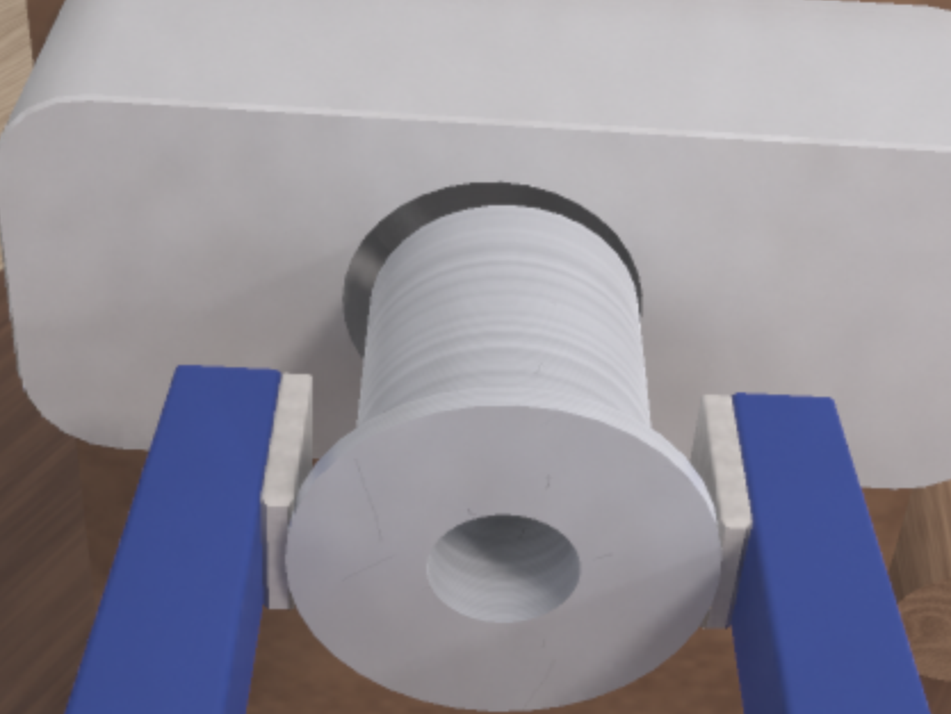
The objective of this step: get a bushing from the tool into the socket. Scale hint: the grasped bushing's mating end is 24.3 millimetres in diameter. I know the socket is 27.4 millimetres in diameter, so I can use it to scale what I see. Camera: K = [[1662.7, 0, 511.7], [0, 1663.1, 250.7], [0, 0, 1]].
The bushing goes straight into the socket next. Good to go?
Yes. It's lined up and straight, so push it straight in.
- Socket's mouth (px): [492, 307]
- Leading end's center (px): [504, 316]
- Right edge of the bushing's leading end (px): [637, 317]
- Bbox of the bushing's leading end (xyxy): [370, 205, 638, 417]
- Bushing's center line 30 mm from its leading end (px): [503, 560]
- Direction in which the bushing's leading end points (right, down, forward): [0.00, -0.58, 0.81]
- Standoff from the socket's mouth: 1.6 mm
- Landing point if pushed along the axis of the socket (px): [504, 305]
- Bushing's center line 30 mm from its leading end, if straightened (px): [501, 560]
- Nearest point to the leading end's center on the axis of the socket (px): [492, 318]
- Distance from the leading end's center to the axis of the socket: 1.1 mm
